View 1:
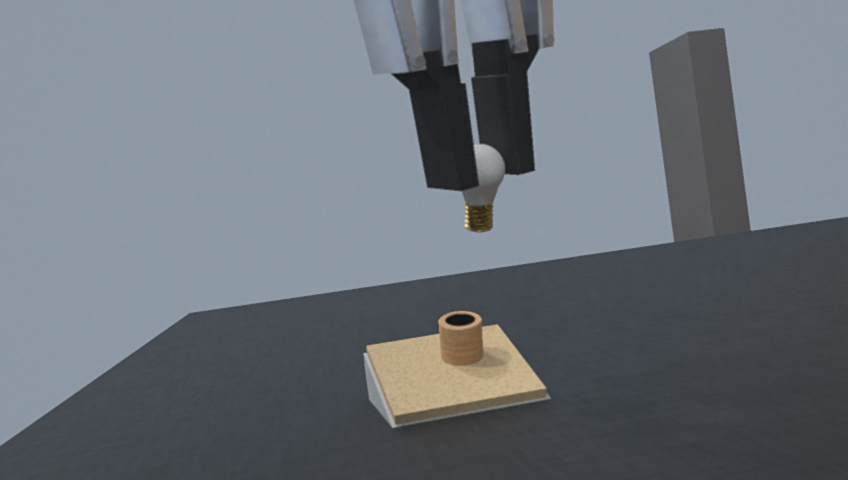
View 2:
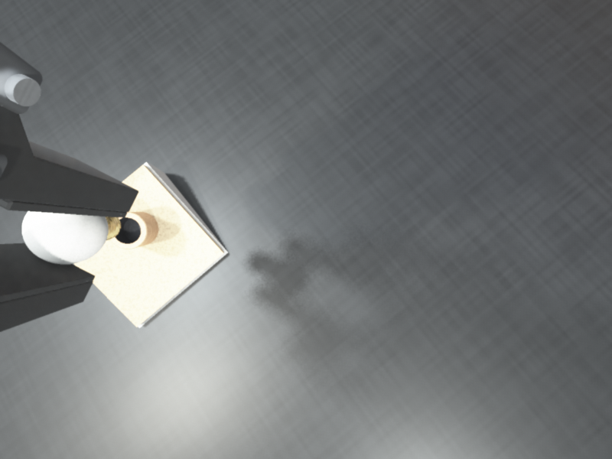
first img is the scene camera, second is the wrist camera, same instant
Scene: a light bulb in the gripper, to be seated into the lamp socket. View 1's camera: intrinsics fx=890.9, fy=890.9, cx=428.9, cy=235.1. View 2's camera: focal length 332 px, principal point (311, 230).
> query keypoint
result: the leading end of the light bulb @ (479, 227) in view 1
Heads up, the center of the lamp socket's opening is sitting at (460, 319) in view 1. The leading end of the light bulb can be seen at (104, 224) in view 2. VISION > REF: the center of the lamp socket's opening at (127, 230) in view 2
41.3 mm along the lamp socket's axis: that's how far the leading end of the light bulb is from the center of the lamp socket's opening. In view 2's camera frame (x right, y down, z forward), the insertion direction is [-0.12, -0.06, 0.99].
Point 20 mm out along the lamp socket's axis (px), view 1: (457, 276)
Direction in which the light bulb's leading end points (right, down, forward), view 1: [0.01, 0.93, 0.37]
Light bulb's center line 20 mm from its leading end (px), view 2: (76, 228)
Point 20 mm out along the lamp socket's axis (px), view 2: (107, 233)
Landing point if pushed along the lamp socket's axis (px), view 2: (145, 221)
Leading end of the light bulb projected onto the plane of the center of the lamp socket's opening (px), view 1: (483, 318)
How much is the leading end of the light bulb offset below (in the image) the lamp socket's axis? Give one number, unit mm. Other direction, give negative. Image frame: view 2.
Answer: -3.6
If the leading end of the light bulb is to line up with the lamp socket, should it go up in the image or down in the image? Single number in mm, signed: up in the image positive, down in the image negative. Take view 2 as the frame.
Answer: -3.6
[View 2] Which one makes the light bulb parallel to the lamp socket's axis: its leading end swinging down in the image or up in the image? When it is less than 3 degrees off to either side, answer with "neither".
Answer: neither
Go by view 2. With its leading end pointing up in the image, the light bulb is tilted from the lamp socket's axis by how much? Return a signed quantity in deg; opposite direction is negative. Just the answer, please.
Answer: +1
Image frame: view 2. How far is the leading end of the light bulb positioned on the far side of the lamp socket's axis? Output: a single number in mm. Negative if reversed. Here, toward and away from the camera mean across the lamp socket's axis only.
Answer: -9.3
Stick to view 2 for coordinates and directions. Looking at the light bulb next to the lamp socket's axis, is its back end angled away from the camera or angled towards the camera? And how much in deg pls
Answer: 3 degrees towards
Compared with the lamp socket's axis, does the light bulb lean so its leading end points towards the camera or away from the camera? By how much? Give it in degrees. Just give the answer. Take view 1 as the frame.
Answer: 2 degrees away
